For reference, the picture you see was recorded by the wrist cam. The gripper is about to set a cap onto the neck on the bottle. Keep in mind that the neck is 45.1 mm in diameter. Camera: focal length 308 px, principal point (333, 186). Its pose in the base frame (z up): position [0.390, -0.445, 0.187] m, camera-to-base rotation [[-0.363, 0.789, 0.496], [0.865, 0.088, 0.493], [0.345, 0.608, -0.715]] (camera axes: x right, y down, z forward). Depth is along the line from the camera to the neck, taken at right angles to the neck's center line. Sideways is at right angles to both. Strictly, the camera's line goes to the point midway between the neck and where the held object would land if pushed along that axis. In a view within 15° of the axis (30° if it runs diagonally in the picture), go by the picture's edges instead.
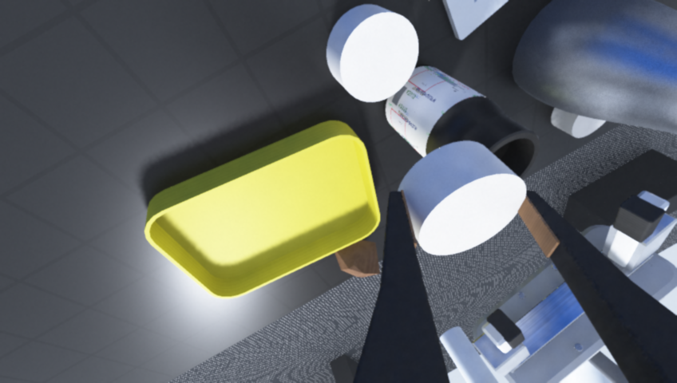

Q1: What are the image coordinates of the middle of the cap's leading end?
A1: (443, 183)
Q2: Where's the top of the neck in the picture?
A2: (504, 168)
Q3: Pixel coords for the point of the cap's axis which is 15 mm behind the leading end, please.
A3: (460, 205)
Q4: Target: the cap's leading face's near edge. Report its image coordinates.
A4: (415, 163)
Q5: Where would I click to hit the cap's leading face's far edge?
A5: (466, 200)
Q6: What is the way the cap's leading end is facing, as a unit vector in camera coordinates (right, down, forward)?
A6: [-0.27, -0.65, 0.71]
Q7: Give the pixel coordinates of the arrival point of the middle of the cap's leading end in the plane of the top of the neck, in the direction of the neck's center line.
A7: (439, 179)
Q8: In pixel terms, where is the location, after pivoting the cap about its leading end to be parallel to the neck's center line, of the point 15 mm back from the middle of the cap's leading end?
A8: (463, 203)
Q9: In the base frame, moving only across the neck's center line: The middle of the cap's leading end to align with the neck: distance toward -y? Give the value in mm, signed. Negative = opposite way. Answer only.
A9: -40.9
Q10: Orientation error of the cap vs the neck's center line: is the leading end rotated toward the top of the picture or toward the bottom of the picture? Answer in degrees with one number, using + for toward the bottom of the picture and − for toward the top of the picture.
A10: -4
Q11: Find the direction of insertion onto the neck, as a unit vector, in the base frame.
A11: [0.00, 0.00, -1.00]
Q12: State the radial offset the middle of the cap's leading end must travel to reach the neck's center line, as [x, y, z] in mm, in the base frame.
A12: [-13.1, 40.9, 0.0]
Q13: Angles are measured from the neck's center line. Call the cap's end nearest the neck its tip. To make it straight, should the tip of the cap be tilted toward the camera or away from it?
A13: The tip should be tilted 2° toward the camera.
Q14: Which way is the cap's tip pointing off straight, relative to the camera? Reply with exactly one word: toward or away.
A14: away
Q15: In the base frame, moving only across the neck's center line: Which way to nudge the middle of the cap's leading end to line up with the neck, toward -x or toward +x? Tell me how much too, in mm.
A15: 13.1 mm -x
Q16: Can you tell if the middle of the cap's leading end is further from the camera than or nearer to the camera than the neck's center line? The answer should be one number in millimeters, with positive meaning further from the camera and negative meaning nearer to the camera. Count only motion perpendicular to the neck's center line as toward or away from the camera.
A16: -34.6
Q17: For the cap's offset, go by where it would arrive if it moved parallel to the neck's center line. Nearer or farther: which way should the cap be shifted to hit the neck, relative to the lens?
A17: Farther
